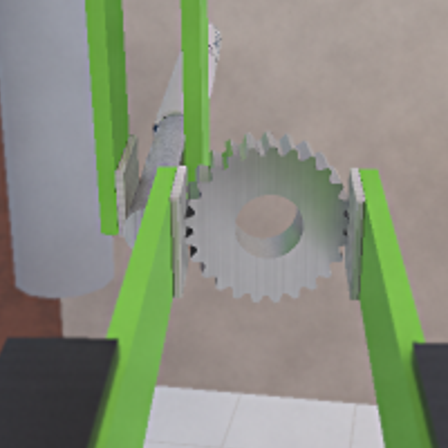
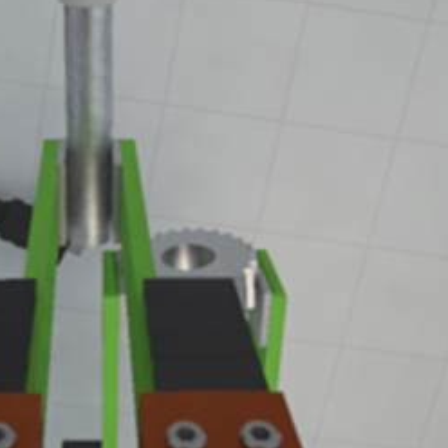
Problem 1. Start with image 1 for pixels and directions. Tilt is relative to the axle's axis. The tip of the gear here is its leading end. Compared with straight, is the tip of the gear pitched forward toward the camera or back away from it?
The tip is pitched back away from the camera.
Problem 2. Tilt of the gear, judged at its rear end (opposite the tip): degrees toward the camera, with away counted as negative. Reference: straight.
5°
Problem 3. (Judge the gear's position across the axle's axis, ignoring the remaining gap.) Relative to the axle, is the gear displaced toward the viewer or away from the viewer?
Toward the viewer
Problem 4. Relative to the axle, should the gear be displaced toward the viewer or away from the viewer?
Away from the viewer
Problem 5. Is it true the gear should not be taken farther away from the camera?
No
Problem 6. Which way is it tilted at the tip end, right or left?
left
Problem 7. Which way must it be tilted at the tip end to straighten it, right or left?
right
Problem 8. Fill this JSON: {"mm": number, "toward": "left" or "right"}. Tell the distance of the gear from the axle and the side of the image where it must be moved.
{"mm": 21, "toward": "left"}
